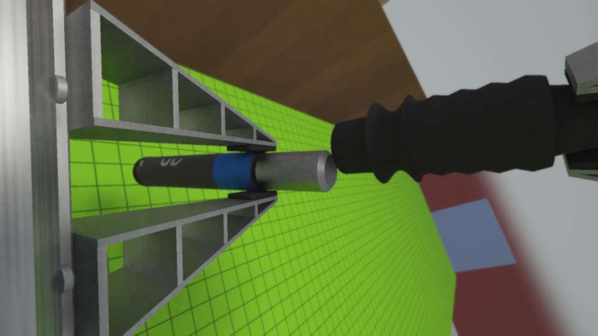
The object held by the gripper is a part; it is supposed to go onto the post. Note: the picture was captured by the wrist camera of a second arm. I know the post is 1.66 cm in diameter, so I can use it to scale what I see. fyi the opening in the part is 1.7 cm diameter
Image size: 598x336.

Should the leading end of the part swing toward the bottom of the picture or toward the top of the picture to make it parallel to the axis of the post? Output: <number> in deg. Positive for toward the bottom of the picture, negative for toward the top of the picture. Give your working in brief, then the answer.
Leading end at [343, 148]
50 mm back along its center line: [492, 128]
If it were straight, that would be at [491, 140]
The difference has a component of 10.7 px toward the top of the picture
At about 3.22 px/mm, that's 10.7 / 3.22 = 3.3 mm
Its rear end leans asin(3.3 / 50) = 4° that way, so its leading end points toward the bottom of the picture
Final answer: -4
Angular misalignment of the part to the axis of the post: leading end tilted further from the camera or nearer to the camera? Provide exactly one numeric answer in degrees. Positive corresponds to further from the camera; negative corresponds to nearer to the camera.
7
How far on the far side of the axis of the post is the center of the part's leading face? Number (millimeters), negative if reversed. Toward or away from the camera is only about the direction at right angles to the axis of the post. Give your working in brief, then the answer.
Leading end at [343, 148], post at [331, 171]
Gap along the axis ≈ 1.7 mm
Pushed straight on, it lands at [340, 148]
Its miss has a component of 9.3 px further from the camera
Scale that way ≈ 0.95 px/mm
Offset = 9.3 / 0.95 = 9.8 mm
Final answer: 9.8
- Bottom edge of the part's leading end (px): [345, 174]
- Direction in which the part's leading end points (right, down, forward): [-0.79, 0.07, 0.61]
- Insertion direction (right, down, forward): [-0.86, 0.01, 0.50]
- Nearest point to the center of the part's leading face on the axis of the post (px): [335, 171]
